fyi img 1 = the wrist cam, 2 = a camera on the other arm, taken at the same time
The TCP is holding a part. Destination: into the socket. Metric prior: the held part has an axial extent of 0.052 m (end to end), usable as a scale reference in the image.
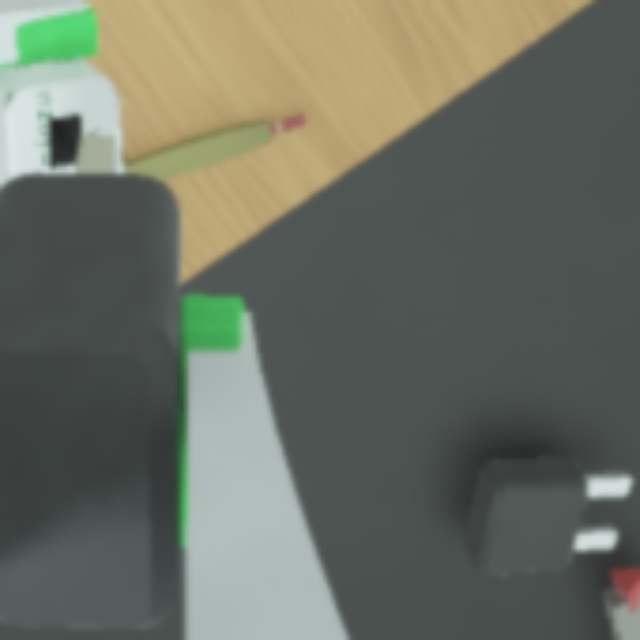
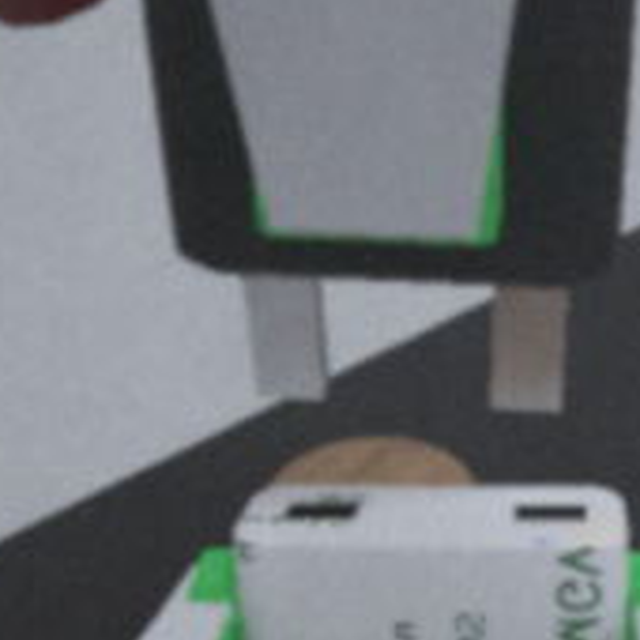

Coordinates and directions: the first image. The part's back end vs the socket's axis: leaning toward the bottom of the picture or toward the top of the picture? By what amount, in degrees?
2 degrees down
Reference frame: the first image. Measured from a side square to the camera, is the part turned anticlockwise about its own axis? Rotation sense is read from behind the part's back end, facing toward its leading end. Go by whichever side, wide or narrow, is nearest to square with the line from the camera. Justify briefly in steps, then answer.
Across its leading end, its midline runs from (84, 239) to (117, 239)
Square to the camera, that would run from (84, 237) to (117, 241)
So it's rolled about 8° anticlockwise
So: Yes
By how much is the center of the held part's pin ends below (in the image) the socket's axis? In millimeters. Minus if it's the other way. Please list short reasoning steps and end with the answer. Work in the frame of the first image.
Leading end at (100, 239), socket at (71, 219)
Gap along the axis ≈ 11.8 mm
Pushed straight in, it lands at (69, 204)
Its miss has a component of 15.0 px toward the top of the picture
Scale that way ≈ 6.97 px/mm
Offset = 15.0 / 6.97 = 2.2 mm
So: -2.2
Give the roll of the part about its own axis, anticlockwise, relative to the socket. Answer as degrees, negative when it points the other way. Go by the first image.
-2
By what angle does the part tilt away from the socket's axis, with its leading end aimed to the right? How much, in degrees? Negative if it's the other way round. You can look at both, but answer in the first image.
24
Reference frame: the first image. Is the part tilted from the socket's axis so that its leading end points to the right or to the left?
Right
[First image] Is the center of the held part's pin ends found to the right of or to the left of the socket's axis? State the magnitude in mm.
0.0 mm
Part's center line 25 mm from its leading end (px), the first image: (86, 345)
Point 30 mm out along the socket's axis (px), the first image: (158, 319)
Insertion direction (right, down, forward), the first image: [-0.44, -0.29, 0.85]
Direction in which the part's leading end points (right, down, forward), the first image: [-0.04, -0.35, 0.94]
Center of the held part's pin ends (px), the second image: (409, 394)
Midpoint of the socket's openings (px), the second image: (435, 512)
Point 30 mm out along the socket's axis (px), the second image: (429, 200)
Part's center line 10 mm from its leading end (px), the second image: (405, 308)
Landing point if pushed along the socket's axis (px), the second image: (413, 512)
